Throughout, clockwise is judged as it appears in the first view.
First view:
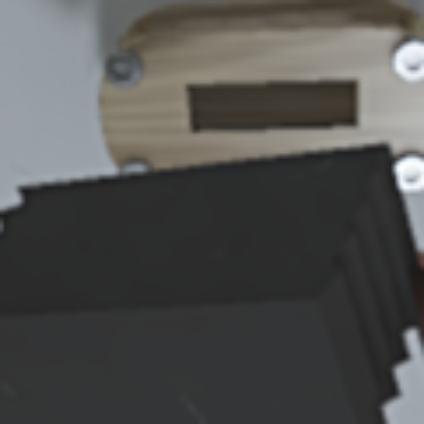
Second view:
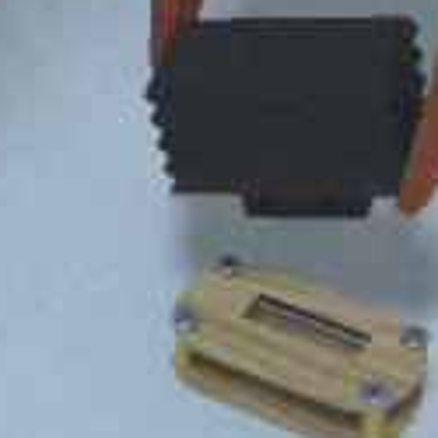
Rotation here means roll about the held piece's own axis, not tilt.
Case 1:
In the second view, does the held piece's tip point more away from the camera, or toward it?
away
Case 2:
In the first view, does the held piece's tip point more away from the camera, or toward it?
away
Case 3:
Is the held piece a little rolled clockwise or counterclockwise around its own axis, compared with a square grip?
counterclockwise
